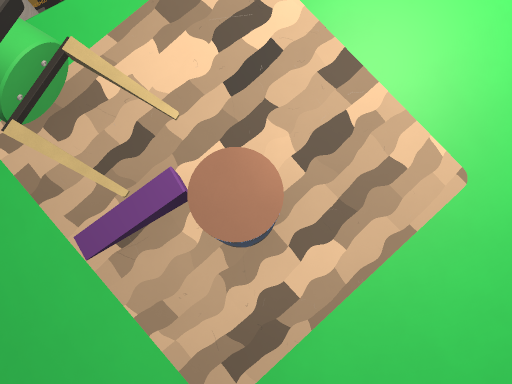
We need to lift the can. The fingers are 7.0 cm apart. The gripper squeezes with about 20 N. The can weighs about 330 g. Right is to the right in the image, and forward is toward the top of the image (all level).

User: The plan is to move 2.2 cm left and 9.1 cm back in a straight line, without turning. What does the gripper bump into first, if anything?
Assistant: Nothing
